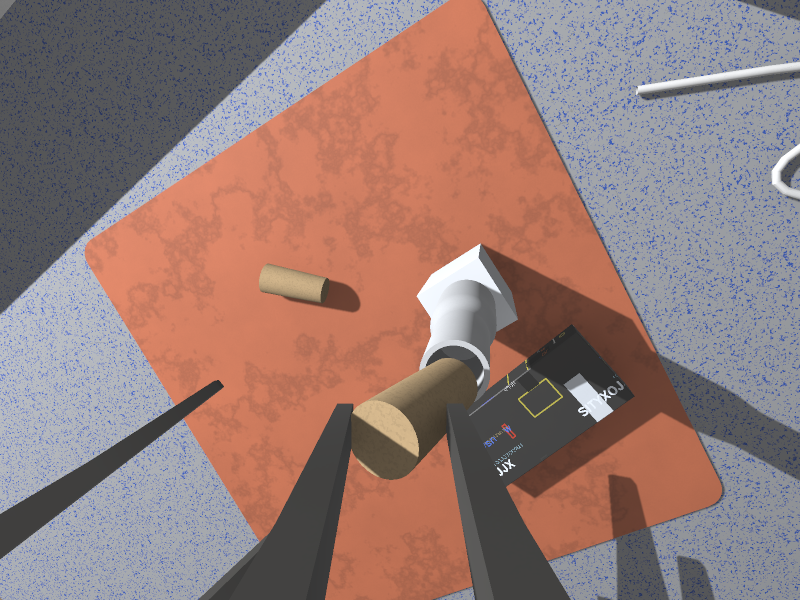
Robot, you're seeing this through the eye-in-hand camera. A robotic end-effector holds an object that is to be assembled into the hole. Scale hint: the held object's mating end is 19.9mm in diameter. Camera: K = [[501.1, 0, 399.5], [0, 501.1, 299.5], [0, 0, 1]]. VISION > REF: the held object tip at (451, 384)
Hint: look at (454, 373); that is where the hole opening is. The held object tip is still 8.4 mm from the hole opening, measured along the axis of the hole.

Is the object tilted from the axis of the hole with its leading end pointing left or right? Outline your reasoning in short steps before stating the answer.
Leading end at (451, 384)
30 mm back along its center line: (409, 418)
If it were straight, that would be at (443, 425)
The difference has a component of 35.4 px left
At about 3.64 px/mm, that's 35.4 / 3.64 = 9.7 mm
Its tail end leans asin(9.7 / 30) = 19° that way, so its leading end points right
Final answer: Right
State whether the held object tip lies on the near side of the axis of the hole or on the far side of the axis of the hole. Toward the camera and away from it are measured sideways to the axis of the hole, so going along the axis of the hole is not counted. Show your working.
Leading end at (451, 384), hole at (454, 373)
Gap along the axis ≈ 8.4 mm
Pushed straight in, it lands at (453, 375)
Its miss has a component of 2.2 px to the far side
Scale that way ≈ 2.72 px/mm
Offset = 2.2 / 2.72 = 0.8 mm
Final answer: Far side
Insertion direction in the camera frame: [0.17, -0.21, 0.96]
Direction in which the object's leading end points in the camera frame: [0.48, -0.17, 0.86]
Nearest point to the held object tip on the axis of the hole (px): (452, 382)
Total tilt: 19°
